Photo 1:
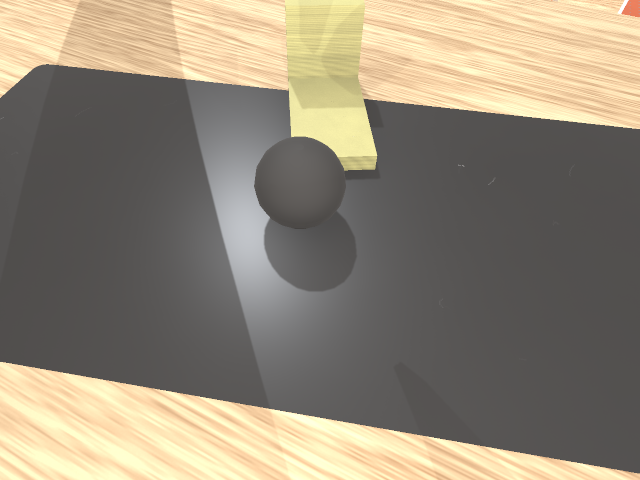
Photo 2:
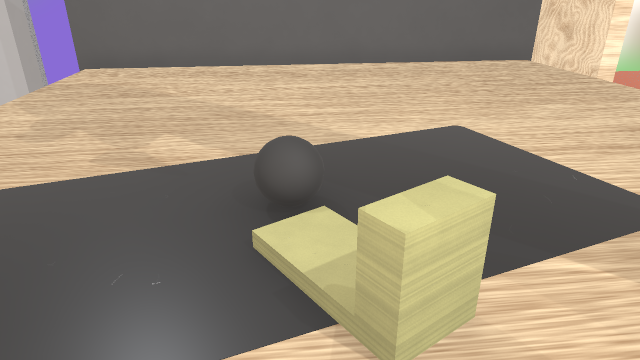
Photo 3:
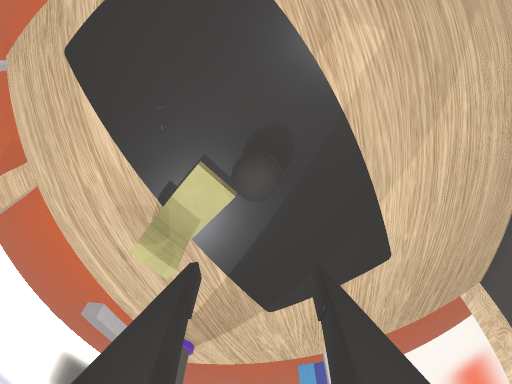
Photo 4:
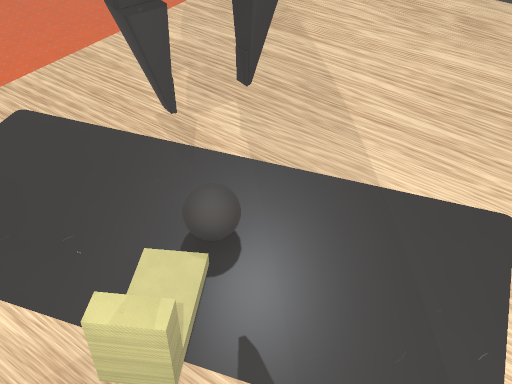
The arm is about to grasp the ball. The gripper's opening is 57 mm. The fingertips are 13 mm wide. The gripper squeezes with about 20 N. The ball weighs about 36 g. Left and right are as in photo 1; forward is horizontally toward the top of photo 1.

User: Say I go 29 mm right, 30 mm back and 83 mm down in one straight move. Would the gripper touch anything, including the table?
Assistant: No
